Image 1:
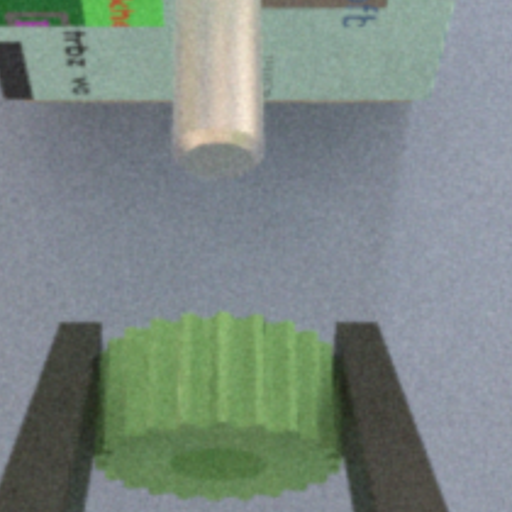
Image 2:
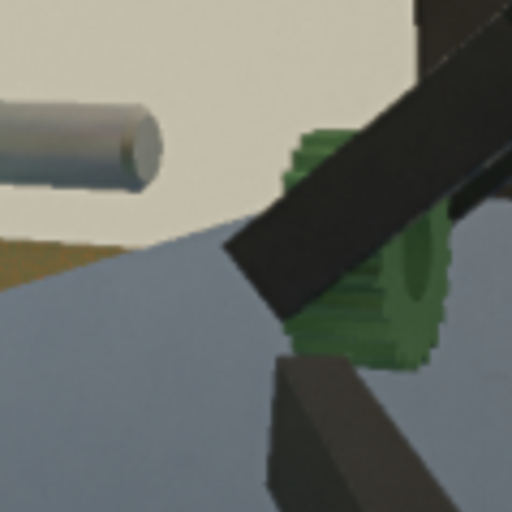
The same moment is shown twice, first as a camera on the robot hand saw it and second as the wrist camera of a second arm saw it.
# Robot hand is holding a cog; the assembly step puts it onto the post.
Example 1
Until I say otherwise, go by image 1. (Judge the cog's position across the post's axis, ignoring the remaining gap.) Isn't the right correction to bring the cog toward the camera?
Yes
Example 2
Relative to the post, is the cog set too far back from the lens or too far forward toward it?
Too far back from the lens, 12.1 mm.
